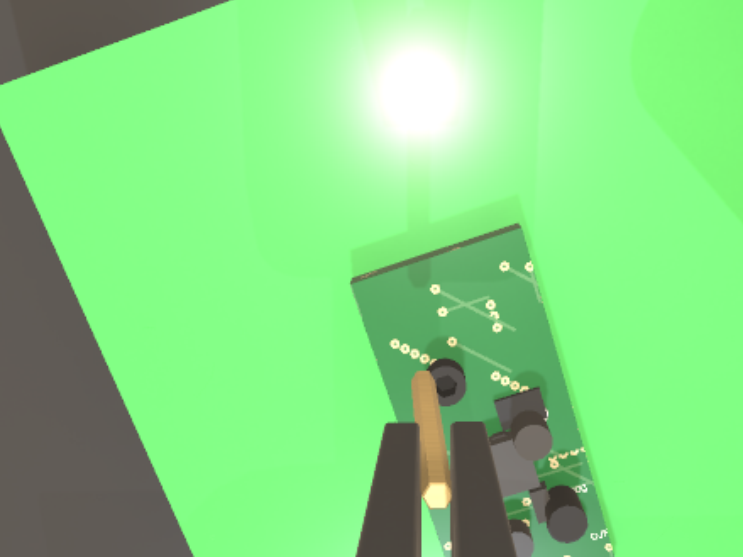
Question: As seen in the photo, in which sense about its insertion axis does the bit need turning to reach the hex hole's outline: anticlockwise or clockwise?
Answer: anticlockwise
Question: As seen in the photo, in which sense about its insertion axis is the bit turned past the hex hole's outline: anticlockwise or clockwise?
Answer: clockwise
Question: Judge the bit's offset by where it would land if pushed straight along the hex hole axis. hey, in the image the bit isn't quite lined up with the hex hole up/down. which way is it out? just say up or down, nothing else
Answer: up
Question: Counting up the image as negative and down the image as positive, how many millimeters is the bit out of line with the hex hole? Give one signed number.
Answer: -3.9 mm
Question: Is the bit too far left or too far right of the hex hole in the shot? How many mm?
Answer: Left, 3.5 mm
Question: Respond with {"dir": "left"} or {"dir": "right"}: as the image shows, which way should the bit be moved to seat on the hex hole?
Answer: {"dir": "right"}
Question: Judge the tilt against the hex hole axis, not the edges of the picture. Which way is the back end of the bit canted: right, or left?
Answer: It's canted right.
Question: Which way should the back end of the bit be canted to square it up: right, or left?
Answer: It should be canted left.
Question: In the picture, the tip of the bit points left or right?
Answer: left
